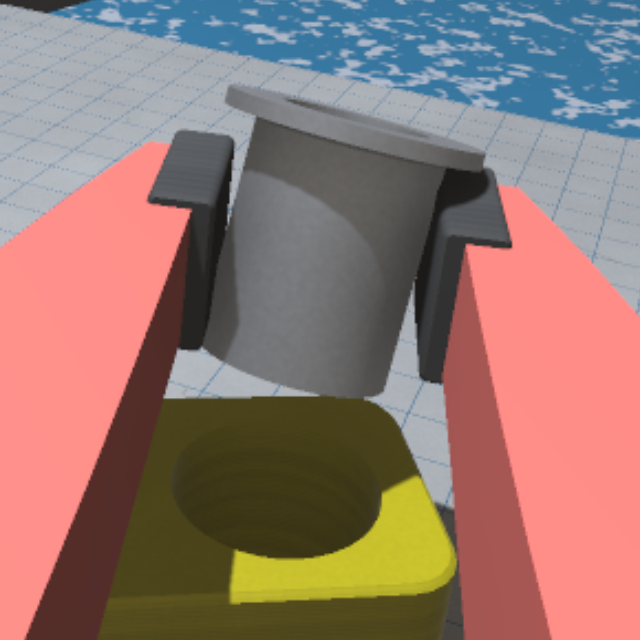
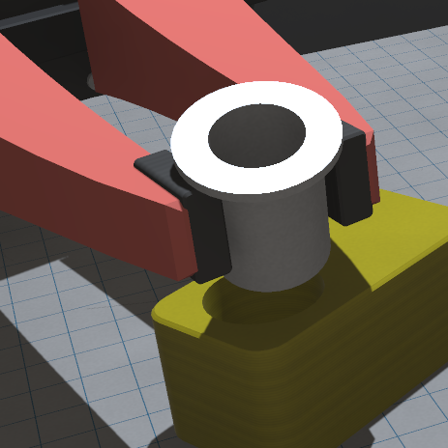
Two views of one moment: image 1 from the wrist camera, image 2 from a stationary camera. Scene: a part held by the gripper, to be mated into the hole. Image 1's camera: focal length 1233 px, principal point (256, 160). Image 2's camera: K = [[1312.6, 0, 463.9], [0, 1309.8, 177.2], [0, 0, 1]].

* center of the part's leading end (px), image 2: (272, 248)
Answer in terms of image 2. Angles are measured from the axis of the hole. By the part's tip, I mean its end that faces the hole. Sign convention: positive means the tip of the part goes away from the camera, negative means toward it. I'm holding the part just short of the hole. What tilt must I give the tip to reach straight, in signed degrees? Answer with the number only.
-19
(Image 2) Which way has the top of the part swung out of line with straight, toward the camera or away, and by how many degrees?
Toward the camera, 19°
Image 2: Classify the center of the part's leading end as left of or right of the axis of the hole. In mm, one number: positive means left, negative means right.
-3
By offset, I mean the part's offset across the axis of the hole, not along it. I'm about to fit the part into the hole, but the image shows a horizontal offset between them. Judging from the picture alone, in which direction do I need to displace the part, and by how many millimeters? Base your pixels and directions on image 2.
Left, 3 mm.
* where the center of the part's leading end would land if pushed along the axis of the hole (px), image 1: (280, 449)
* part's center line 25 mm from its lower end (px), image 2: (259, 152)
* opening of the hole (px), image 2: (263, 292)
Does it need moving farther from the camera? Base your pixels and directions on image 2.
Yes.
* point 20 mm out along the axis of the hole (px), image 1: (295, 335)
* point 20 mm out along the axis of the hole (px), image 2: (249, 202)
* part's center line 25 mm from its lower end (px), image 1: (347, 152)
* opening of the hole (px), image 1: (276, 485)
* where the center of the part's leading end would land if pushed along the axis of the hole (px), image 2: (281, 304)
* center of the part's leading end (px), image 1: (291, 361)
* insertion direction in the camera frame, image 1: [-0.10, 0.91, 0.40]
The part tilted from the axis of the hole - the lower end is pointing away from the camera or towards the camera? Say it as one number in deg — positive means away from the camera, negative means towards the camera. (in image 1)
-18
